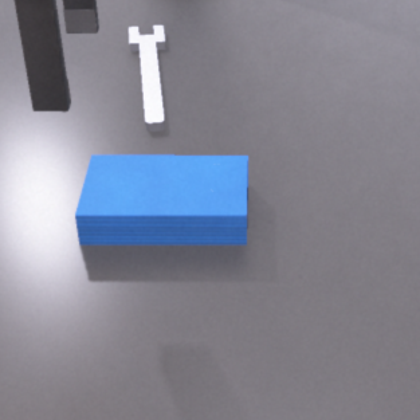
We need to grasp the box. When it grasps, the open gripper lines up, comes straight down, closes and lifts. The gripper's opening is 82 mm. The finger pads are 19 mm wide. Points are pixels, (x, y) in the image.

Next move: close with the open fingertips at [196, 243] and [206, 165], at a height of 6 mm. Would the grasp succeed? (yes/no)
yes
